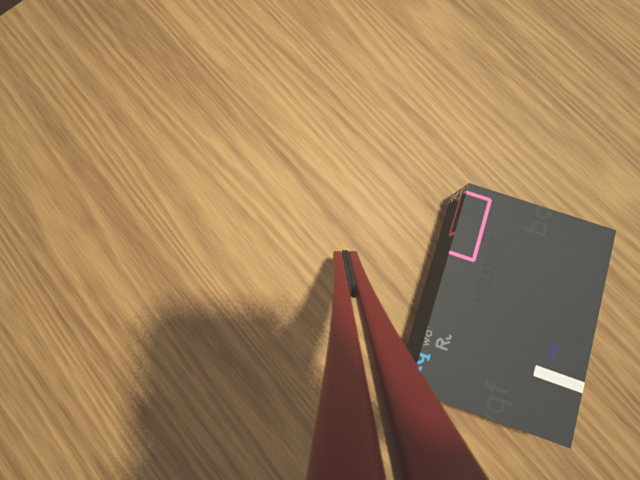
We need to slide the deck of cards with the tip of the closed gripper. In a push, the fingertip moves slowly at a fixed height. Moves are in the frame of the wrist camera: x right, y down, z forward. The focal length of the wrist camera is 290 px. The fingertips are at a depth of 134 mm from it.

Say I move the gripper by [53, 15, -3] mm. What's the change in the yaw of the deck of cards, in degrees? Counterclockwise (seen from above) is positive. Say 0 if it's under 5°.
0

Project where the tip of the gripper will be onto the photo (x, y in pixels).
[461, 290]

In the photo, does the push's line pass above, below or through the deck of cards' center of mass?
Through it
